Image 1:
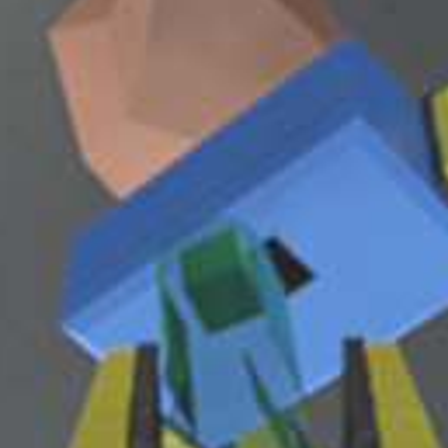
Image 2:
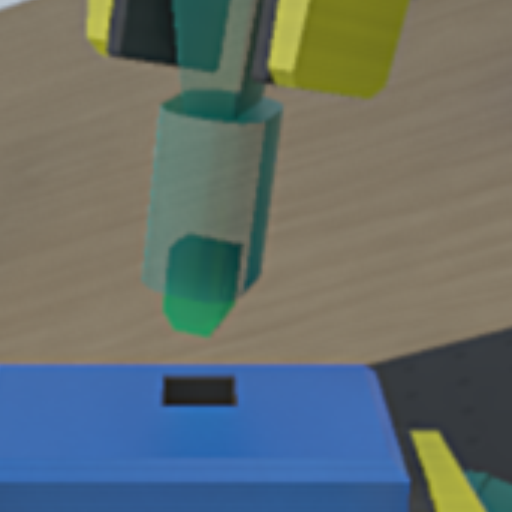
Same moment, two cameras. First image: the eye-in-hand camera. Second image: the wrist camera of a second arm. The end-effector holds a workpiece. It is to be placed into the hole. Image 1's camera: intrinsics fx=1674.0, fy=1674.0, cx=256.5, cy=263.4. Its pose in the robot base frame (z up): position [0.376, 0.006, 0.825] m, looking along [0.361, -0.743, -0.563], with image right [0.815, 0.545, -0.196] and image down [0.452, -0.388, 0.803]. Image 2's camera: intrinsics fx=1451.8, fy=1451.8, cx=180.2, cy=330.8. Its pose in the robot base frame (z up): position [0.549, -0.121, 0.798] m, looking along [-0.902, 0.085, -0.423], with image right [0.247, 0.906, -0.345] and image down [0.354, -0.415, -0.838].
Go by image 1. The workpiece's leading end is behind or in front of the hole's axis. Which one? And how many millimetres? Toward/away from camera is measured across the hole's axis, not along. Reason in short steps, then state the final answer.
Image 1: tip at (217, 249), hole at (269, 274)
Image 2: tip at (196, 328), hole at (199, 390)
Let g be the gap along the axis, d the offset away from image 1's camera, and s the offset to the right in image 1
s ≈ -4.7 mm
In image 1 it looks -2.3 mm out along the axis: 0.62 g + 0.79 d + 0.02 s = -2.3
In image 2 it looks 5.8 mm out along the axis: 0.92 g - 0.31 d - 0.26 s = 5.8
Solving: g = 3.2 mm, d = -5.3 mm
So: in front, 5.3 mm

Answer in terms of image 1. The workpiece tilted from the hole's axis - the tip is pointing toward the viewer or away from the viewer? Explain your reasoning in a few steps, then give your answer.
Tip at (217, 249)
20 mm back along its center line: (235, 385)
If it were straight, that would be at (215, 399)
The difference has a component of 13.1 px toward the viewer
At about 9.24 px/mm, that's 13.1 / 9.24 = 1.4 mm
Its rear end leans asin(1.4 / 20) = 4° that way, so its tip points away from the viewer
So: away

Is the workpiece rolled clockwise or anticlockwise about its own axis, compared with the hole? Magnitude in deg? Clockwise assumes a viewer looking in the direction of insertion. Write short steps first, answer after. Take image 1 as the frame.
Across its tip, its midline runs from (200, 256) to (234, 242)
Matched to the hole, that would run from (203, 260) to (231, 238)
So it's rolled about 18° clockwise
So: clockwise, 18°

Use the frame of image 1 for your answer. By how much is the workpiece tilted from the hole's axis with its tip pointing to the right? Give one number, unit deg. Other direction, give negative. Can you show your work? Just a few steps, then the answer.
Tip at (217, 249)
20 mm back along its center line: (235, 385)
If it were straight, that would be at (215, 399)
The difference has a component of 19.8 px to the right
At about 12.42 px/mm, that's 19.8 / 12.42 = 1.6 mm
Its rear end leans asin(1.6 / 20) = 5° that way, so its tip points to the left
So: -5

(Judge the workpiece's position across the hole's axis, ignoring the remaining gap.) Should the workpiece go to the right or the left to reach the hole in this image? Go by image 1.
The right

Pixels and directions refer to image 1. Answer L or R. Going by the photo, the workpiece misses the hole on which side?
L

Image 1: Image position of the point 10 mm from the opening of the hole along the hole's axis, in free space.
(271, 343)

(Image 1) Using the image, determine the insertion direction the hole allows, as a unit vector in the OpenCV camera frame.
[-0.01, -0.61, 0.79]

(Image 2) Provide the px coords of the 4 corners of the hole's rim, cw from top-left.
(164, 376), (233, 376), (235, 404), (164, 404)

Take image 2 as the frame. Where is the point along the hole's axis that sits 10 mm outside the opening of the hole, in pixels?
(199, 285)

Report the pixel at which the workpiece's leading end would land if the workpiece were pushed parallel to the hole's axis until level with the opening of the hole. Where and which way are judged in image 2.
(196, 360)

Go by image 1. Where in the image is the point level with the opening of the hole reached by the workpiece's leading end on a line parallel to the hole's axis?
(217, 228)

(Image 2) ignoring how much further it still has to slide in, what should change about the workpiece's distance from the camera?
make it closer

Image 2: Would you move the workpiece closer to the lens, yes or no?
Yes
